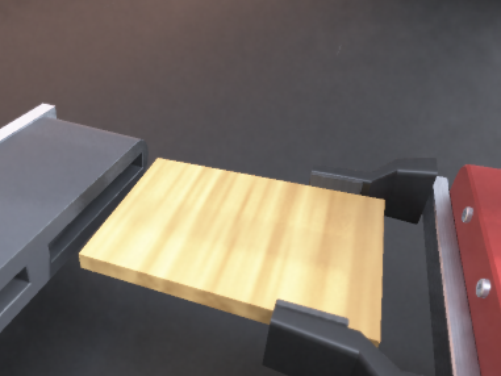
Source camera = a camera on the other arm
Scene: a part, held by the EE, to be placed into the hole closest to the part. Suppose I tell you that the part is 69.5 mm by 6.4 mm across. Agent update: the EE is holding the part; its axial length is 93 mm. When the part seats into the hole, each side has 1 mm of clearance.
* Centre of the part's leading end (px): [124, 205]
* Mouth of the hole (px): [103, 200]
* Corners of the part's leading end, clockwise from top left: [157, 157], [157, 169], [80, 267], [78, 253]
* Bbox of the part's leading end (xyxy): [78, 157, 157, 267]
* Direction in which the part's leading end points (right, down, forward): [-0.91, -0.21, 0.37]
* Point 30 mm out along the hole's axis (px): [169, 220]
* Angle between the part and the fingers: 0.0°
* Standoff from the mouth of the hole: 10.0 mm
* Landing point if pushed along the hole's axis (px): [102, 198]
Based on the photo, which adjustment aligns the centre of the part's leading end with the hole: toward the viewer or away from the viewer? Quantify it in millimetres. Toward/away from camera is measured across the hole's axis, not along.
Away, 0.5 mm
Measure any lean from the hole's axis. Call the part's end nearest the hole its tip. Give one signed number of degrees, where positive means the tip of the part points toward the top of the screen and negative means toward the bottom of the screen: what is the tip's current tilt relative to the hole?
-3.7
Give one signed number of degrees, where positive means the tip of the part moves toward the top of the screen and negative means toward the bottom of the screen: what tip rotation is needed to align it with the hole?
3.7
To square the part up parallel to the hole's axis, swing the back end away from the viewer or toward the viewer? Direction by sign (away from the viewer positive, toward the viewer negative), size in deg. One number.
-0.8
